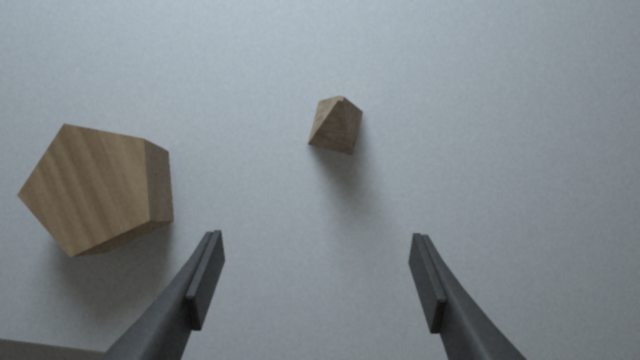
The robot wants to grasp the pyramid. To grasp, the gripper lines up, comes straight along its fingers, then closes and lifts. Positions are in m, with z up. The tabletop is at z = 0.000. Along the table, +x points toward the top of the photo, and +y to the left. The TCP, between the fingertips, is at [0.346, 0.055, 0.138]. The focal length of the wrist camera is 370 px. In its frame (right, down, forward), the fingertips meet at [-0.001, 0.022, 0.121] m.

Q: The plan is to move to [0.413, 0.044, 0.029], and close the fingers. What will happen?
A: It's held firmly, and lifts cleanly.

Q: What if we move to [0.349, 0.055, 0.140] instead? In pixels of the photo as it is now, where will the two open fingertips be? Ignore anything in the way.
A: [223, 235] and [410, 238]

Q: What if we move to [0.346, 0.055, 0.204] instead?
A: [115, 267] and [517, 272]

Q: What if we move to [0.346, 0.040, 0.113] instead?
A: [278, 242] and [432, 244]

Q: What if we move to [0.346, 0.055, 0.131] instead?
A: [230, 244] and [406, 246]
